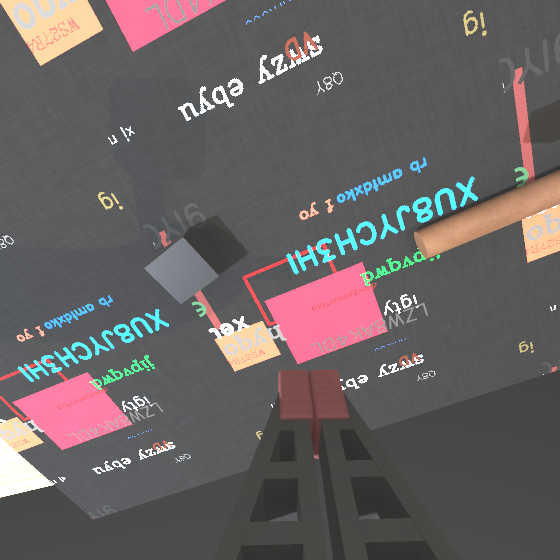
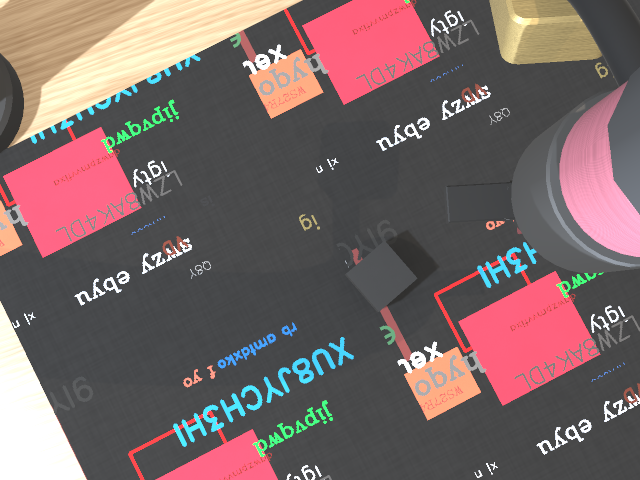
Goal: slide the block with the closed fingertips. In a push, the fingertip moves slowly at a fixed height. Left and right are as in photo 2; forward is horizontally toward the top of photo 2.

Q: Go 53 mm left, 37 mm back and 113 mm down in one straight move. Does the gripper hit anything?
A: No.
